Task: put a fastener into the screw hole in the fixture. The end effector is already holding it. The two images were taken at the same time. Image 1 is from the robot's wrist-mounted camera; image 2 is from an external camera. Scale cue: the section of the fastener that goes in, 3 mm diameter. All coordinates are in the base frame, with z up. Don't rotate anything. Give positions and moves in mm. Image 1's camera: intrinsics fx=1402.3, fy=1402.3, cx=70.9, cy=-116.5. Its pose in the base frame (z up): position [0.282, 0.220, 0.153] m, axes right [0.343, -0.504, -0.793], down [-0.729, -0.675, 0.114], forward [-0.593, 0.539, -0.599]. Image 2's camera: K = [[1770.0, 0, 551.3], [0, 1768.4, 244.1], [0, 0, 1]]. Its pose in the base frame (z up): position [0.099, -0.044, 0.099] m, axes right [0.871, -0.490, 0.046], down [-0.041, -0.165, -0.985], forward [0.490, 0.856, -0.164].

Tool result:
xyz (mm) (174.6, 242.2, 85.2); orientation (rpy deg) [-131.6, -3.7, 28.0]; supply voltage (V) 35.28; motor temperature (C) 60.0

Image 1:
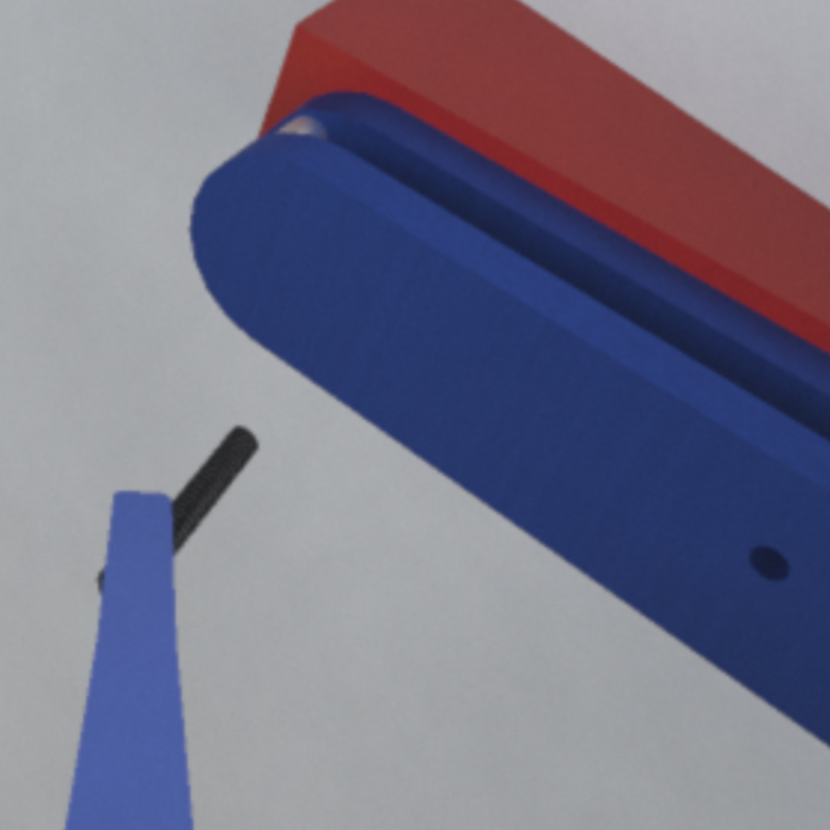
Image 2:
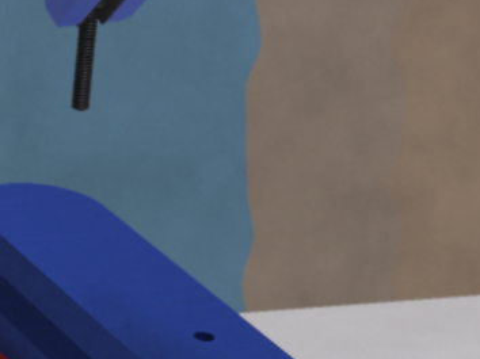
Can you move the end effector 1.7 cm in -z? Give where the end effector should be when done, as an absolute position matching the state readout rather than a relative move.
(174.6, 242.2, 68.2)
